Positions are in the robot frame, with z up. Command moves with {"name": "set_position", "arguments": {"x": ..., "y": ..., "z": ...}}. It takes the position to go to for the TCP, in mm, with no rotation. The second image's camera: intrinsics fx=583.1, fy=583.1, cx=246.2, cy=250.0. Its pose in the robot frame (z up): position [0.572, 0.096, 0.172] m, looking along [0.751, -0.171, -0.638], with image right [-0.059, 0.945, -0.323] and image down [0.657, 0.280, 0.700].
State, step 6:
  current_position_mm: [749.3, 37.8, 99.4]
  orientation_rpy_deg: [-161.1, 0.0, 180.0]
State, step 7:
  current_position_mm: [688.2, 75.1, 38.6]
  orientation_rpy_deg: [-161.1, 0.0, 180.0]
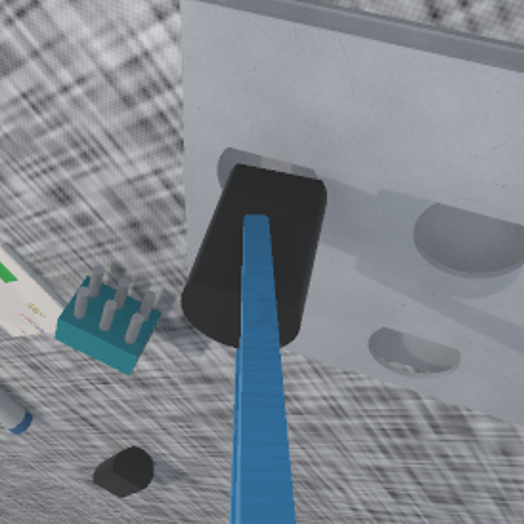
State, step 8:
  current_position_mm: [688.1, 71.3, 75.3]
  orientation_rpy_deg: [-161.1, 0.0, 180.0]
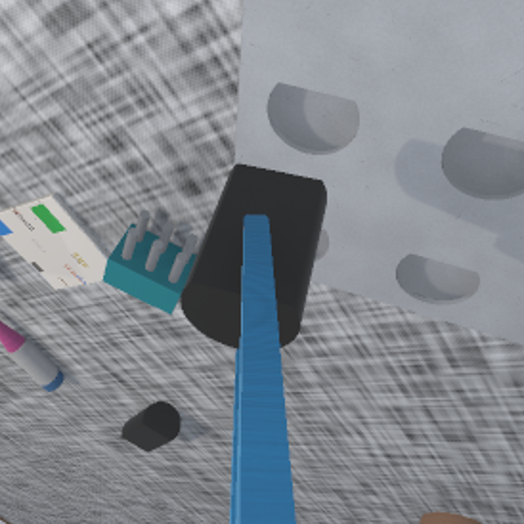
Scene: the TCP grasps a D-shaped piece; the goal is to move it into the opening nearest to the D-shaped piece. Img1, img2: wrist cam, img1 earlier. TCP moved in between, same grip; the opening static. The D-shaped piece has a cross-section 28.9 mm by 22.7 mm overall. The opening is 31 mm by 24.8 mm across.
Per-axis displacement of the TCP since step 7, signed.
[-0.1, -3.8, 36.7]

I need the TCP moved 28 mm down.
{"name": "set_position", "arguments": {"x": 688.1, "y": 71.3, "z": 47.3}}
